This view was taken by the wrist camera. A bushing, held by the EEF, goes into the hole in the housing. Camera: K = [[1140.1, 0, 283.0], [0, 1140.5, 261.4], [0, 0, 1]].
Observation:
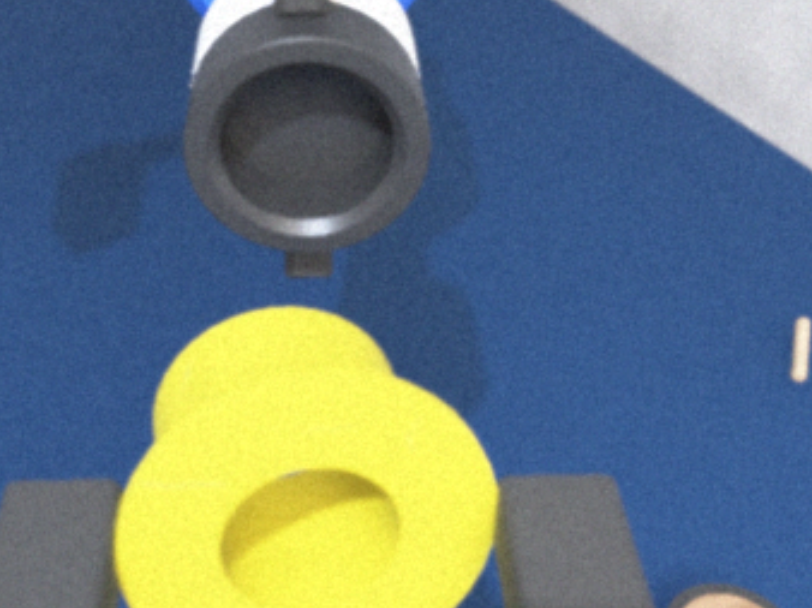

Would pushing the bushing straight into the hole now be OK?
Not yet. Swing the bushing's back end 10° to the left and 8° away from the viewer, pivoting on its leading end. Move the bushing 4 mm to the right and 2 mm away from the viewer. Then guide it straight in.
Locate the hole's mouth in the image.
(306, 152)
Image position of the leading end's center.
(276, 414)
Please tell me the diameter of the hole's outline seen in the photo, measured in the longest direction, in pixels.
177 px
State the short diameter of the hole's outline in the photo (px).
153 px
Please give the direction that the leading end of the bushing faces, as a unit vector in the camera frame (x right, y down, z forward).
[-0.16, -0.46, 0.87]
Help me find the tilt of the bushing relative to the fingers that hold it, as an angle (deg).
13°
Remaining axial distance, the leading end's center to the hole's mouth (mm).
69 mm
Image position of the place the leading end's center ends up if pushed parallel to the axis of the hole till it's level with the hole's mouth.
(281, 141)
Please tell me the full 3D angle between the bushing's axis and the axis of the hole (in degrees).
13°
